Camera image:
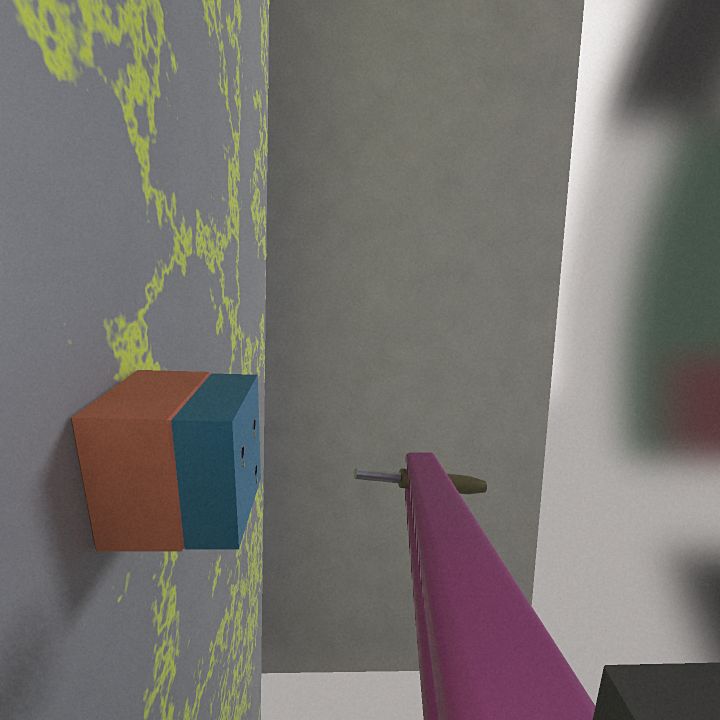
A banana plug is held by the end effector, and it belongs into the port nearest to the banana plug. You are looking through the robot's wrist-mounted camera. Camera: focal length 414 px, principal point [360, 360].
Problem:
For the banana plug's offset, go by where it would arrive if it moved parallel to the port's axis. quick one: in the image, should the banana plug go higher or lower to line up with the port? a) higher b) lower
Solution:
a

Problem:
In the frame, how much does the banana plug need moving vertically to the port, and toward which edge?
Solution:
6.8 mm, toward the top edge

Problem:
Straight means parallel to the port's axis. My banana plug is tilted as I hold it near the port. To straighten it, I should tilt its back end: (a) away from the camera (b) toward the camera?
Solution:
b

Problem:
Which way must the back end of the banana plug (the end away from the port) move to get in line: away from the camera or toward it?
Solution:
Toward it

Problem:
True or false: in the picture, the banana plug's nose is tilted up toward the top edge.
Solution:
True
